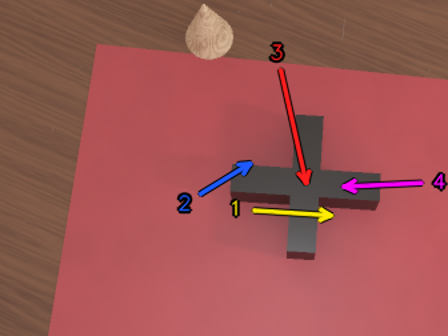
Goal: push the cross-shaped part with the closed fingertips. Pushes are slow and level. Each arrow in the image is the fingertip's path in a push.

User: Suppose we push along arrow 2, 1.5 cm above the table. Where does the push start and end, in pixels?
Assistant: From (200, 193) to (250, 163)

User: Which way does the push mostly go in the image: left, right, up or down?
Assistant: right

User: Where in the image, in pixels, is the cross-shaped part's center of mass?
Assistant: (304, 187)

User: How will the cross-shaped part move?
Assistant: It slides, and turns clockwise by about 15° (seen from above).
